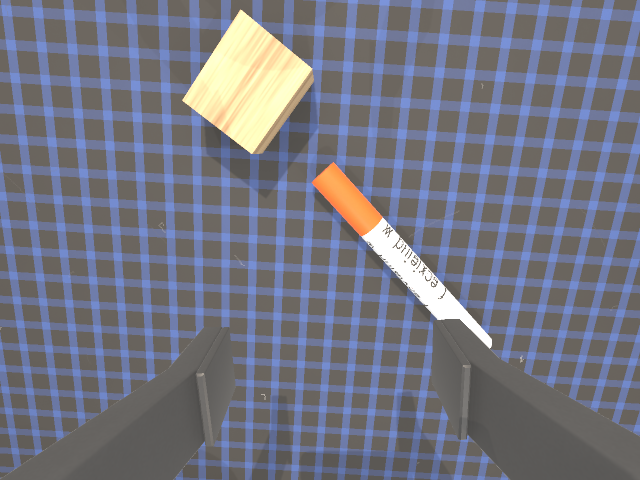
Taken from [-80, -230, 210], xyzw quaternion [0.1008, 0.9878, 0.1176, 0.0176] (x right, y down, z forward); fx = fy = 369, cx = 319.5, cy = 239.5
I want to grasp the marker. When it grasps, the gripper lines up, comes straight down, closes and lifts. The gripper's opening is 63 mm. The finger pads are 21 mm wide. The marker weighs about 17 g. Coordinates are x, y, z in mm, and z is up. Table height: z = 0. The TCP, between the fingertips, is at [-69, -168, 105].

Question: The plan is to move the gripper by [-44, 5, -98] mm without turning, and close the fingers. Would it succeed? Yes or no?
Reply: Yes

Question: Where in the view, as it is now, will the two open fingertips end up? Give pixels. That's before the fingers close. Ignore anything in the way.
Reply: [350, 258] and [461, 254]

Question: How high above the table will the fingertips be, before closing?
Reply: 7 mm
